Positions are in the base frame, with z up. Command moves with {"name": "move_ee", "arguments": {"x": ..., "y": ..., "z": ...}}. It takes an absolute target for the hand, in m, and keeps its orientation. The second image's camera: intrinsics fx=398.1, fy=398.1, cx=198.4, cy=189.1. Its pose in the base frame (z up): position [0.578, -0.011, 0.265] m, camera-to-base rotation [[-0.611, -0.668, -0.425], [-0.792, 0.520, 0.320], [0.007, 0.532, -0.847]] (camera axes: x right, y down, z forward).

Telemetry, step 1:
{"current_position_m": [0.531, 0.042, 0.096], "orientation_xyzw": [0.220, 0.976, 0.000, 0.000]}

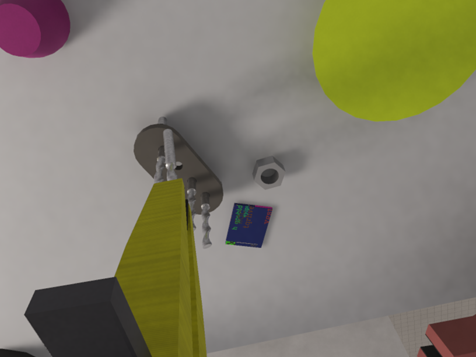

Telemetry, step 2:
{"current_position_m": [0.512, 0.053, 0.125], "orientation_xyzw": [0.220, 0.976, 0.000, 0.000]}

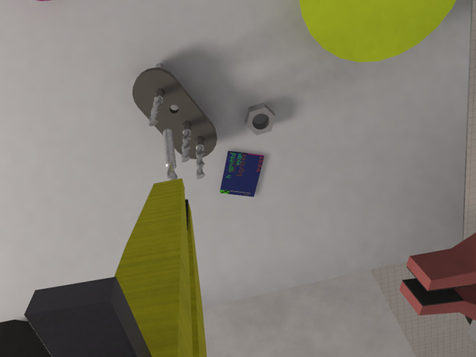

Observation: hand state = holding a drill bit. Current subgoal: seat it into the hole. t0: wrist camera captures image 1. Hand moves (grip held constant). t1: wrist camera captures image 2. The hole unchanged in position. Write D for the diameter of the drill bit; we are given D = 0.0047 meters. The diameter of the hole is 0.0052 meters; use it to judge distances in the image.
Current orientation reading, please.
[0.220, 0.976, 0.000, 0.000]
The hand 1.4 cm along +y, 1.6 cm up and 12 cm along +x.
{"name": "move_ee", "arguments": {"x": 0.632, "y": 0.067, "z": 0.141}}
